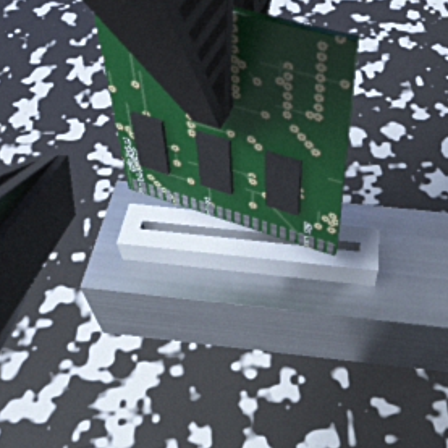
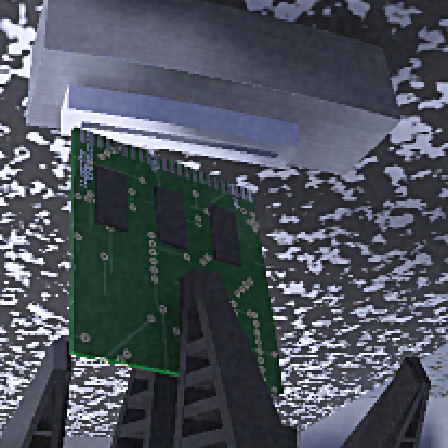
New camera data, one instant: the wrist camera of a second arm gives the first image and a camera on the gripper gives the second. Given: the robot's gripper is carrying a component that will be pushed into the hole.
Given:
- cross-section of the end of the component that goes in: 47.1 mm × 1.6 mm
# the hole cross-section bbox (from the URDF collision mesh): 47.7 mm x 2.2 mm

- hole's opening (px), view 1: [249, 235]
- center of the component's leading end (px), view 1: [228, 218]
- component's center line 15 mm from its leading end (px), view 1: [225, 168]
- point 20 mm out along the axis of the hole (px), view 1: [245, 182]
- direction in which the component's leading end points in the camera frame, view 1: [-0.02, 0.76, 0.65]
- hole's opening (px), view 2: [183, 139]
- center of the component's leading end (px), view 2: [167, 161]
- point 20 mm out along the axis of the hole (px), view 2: [188, 216]
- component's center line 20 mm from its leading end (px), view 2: [174, 234]
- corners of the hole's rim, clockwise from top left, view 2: [82, 121], [279, 153], [275, 158], [80, 127]
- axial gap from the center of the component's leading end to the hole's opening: 6 mm
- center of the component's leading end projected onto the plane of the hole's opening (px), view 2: [166, 137]
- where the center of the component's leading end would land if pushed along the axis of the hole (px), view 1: [230, 234]
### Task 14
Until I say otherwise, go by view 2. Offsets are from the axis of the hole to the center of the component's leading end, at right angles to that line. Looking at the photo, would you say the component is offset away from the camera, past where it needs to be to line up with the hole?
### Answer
No
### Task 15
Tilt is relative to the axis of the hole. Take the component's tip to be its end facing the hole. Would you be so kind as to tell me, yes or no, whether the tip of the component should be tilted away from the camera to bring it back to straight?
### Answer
No
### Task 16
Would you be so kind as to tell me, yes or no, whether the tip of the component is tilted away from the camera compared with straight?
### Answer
Yes
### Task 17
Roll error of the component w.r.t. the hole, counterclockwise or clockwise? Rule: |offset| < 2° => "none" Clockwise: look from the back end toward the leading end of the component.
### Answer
clockwise
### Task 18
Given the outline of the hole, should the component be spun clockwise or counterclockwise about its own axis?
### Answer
counterclockwise
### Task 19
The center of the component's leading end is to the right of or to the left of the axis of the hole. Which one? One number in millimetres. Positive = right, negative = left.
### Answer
-4
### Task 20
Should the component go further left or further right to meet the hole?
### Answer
right
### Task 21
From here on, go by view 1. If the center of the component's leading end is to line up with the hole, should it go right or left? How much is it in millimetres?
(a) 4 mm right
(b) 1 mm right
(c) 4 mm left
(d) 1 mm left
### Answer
a
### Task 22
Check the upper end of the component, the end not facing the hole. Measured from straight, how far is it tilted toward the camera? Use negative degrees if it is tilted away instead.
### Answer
-8°
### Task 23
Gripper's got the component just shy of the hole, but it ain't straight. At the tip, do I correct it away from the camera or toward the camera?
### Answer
Away
